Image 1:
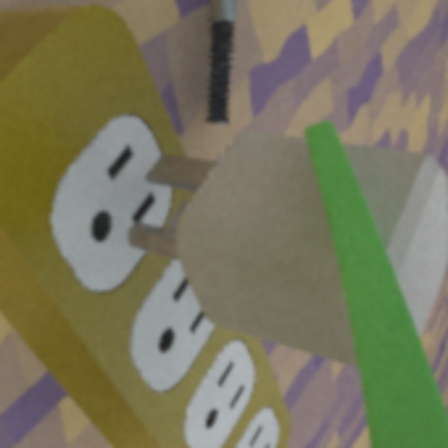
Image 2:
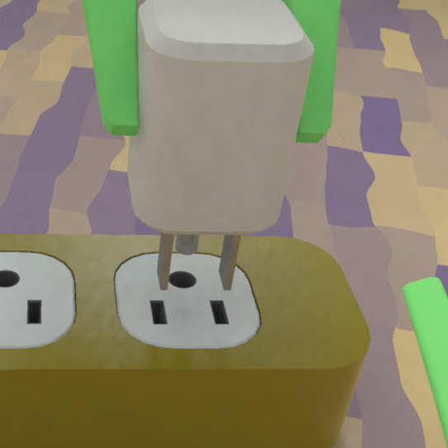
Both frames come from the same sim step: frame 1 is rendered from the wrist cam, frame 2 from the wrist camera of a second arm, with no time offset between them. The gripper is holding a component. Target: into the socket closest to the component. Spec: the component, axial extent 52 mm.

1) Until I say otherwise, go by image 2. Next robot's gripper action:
It's lined up and straight, so slide it straight in.
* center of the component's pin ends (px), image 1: (150, 211)
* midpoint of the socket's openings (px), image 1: (118, 204)
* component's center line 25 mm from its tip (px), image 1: (269, 236)
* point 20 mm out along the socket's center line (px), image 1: (205, 222)
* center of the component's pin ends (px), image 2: (189, 266)
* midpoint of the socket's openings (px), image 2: (185, 296)
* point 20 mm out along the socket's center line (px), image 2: (196, 217)
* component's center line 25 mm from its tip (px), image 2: (204, 159)
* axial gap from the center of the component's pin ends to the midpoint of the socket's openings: 8 mm
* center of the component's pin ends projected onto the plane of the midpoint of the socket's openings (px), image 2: (185, 296)
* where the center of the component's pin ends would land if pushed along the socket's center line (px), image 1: (118, 204)
